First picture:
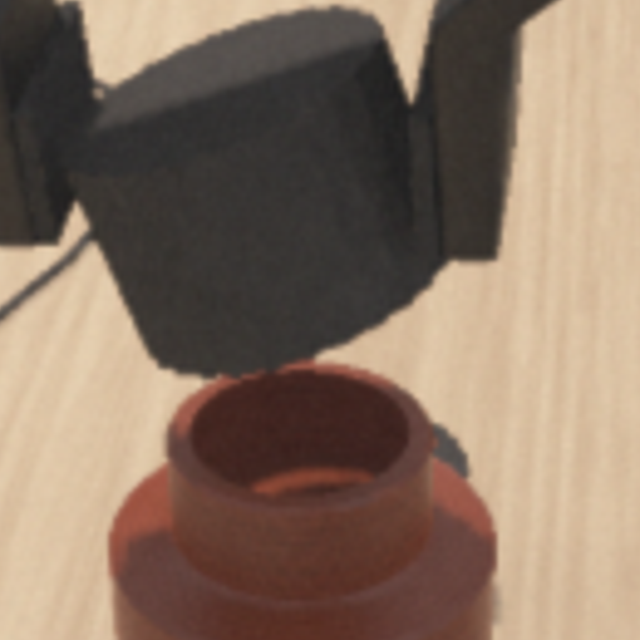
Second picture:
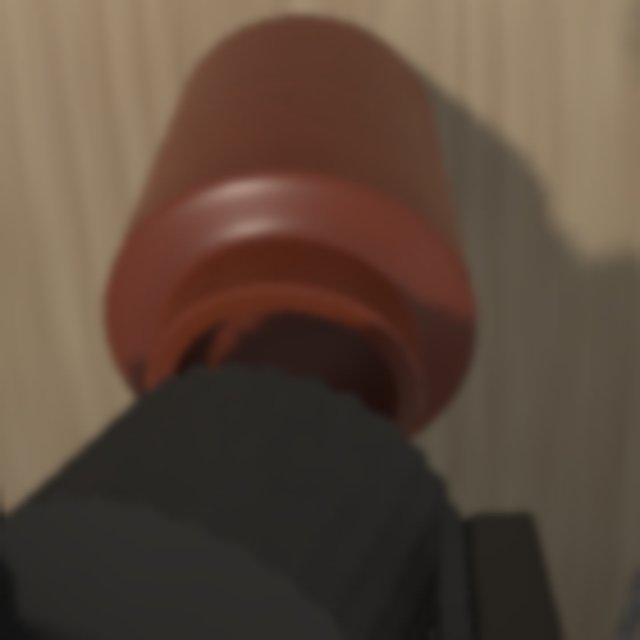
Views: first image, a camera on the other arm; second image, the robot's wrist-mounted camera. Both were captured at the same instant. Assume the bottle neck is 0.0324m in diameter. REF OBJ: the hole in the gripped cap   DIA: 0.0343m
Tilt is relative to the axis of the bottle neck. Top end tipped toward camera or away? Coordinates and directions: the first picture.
away
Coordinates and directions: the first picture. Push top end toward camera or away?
toward
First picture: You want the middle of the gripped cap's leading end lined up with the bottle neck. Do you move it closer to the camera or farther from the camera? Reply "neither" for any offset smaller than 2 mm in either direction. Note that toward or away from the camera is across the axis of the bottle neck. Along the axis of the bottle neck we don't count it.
neither
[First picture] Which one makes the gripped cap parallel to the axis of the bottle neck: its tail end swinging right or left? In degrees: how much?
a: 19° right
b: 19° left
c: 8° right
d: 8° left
a
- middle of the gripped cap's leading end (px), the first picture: (298, 285)
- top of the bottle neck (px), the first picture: (299, 430)
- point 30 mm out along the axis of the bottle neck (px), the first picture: (295, 210)
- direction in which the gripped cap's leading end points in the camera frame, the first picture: [0.38, 0.81, 0.45]
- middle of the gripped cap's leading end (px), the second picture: (281, 511)
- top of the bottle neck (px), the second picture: (284, 399)
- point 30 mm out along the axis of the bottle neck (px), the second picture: (273, 561)
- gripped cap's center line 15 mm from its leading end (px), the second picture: (219, 594)
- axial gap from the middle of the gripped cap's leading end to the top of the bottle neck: 21 mm
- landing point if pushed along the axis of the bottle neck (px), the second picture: (288, 405)
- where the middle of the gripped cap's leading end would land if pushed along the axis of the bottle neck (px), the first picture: (301, 434)
